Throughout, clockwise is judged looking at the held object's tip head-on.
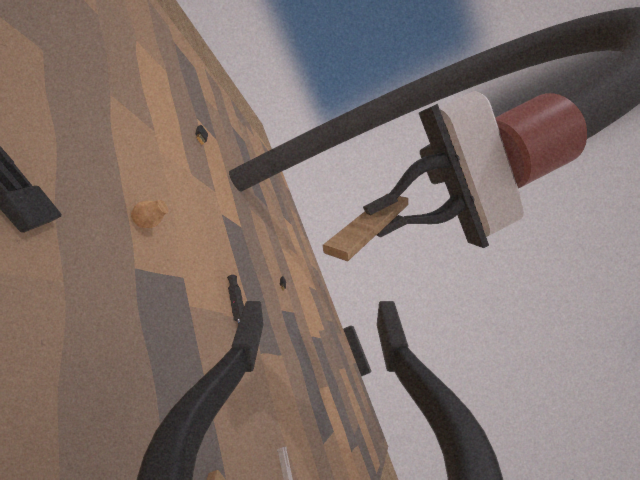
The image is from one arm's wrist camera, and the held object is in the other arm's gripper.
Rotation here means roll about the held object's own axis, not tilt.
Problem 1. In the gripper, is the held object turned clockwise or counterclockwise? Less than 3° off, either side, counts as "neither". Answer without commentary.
clockwise
